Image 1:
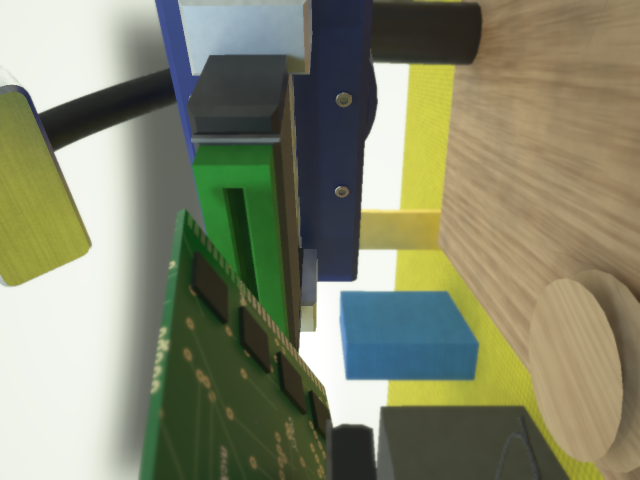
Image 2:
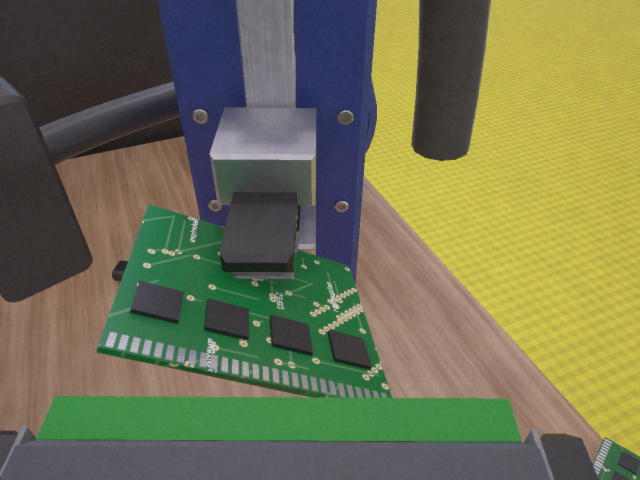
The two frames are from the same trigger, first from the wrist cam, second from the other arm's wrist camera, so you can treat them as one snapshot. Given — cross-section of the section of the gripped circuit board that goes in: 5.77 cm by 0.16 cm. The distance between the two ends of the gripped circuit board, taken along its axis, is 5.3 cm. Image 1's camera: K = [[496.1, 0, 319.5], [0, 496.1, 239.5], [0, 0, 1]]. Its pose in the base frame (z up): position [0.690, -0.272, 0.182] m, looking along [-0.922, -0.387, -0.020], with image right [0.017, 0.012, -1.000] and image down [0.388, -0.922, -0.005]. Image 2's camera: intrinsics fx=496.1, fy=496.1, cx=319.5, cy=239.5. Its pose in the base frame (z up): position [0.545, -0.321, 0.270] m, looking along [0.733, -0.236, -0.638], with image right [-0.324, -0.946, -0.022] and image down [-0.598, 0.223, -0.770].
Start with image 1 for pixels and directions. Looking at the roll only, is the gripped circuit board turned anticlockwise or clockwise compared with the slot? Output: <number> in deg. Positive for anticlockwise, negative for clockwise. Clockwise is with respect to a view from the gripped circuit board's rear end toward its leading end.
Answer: +25
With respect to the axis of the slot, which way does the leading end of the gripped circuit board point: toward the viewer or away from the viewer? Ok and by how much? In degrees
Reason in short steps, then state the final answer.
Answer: If it were straight, the gripped circuit board would be seen about 51° from end-on
It's seen about 42° from end-on
Its rear end leans 51 - 42 = 9° toward the viewer, so its leading end points away from the viewer
Final answer: Away, 9°
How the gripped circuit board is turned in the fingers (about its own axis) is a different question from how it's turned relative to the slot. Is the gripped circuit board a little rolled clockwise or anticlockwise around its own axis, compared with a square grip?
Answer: Anticlockwise
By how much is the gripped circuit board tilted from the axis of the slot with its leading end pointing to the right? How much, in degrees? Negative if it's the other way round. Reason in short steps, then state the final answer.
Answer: Leading end at (262, 312)
30 mm back along its center line: (275, 439)
If it were straight, that would be at (244, 455)
The difference has a component of 27.2 px to the right
At about 6.22 px/mm, that's 27.2 / 6.22 = 4.4 mm
Its rear end leans asin(4.4 / 30) = 8° that way, so its leading end points to the left
Final answer: -8
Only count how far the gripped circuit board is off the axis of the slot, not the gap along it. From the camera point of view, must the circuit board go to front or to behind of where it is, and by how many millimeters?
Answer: To behind, 5.7 mm
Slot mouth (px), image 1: (250, 294)
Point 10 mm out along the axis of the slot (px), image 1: (245, 329)
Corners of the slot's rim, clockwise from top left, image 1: (225, 189), (242, 189), (268, 368), (256, 368)
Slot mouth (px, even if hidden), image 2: (284, 420)
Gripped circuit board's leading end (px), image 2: (260, 384)
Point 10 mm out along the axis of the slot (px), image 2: (287, 368)
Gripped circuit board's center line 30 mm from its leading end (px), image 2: (256, 288)
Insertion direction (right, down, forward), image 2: [0.00, 0.66, -0.76]
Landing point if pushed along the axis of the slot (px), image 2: (255, 433)
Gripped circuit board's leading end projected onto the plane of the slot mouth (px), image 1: (266, 279)
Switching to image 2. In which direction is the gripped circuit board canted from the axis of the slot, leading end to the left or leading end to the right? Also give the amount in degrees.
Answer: Right, 7°
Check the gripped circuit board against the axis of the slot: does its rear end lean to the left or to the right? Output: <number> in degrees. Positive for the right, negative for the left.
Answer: -7
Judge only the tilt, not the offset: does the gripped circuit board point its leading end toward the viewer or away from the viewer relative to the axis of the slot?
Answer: Toward
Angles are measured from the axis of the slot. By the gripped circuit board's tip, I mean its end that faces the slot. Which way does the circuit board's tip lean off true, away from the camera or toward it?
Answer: Toward
